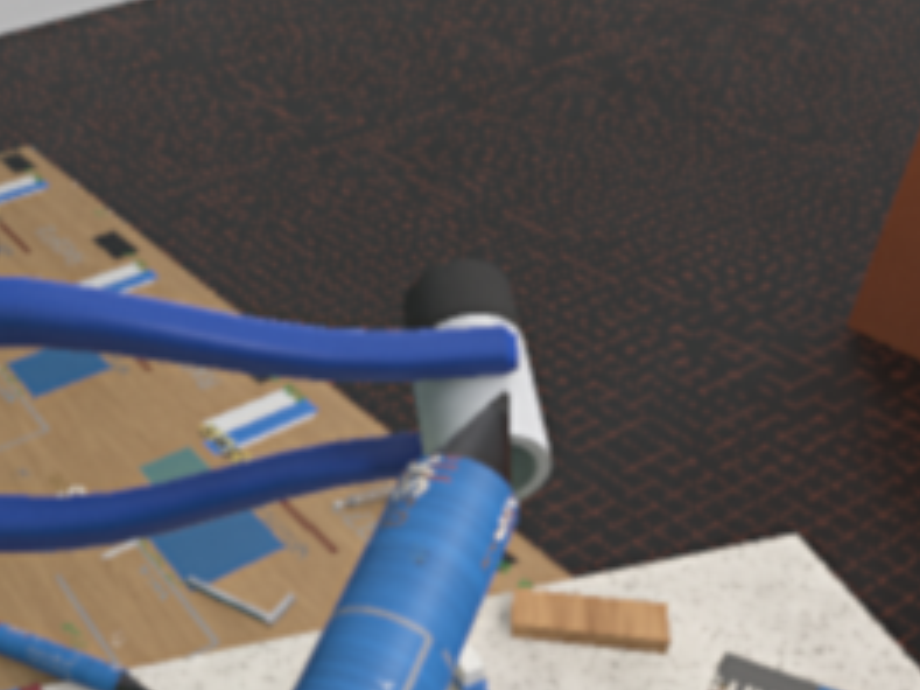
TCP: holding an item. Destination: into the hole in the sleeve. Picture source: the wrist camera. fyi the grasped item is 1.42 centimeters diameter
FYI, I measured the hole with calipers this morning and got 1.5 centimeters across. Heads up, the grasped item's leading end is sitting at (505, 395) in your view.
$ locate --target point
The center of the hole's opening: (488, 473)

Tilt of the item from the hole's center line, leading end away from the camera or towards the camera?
Away
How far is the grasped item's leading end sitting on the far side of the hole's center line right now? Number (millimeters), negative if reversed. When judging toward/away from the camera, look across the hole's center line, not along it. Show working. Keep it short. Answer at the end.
Leading end at (505, 395), hole at (488, 473)
Gap along the axis ≈ 11.5 mm
Pushed straight in, it lands at (491, 331)
Its miss has a component of 136.6 px towards the camera
Scale that way ≈ 4.55 px/mm
Offset = 136.6 / 4.55 = 30.0 mm
Answer: -30.0
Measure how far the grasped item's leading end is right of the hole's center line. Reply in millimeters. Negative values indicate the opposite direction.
4.3
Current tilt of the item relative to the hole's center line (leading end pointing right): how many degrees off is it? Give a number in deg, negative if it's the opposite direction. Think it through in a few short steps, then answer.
Leading end at (505, 395)
30 mm back along its center line: (423, 573)
If it were straight, that would be at (549, 598)
The difference has a component of 117.2 px left
At about 9.38 px/mm, that's 117.2 / 9.38 = 12.5 mm
Its tail end leans asin(12.5 / 30) = 25° that way, so its leading end points right
Answer: 25
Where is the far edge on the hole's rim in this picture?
(494, 500)
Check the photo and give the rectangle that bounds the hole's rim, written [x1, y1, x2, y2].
[440, 442, 537, 501]
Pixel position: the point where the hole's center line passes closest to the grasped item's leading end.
(500, 532)
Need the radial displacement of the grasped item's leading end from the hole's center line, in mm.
30.3 mm
